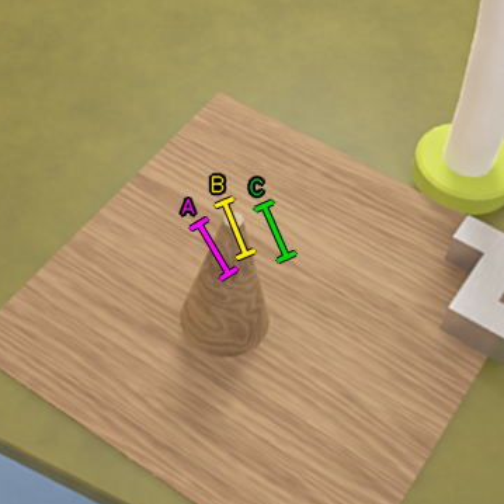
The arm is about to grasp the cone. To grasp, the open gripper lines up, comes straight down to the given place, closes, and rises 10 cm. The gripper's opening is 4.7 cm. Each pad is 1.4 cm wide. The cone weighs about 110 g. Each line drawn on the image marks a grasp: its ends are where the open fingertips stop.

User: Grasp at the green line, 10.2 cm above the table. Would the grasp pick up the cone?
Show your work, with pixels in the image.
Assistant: Open fingertips: [264, 205] and [286, 256]
Way in: clear.
Between the pads: nothing. They close 1.3 cm to the side of it.
Answer: No
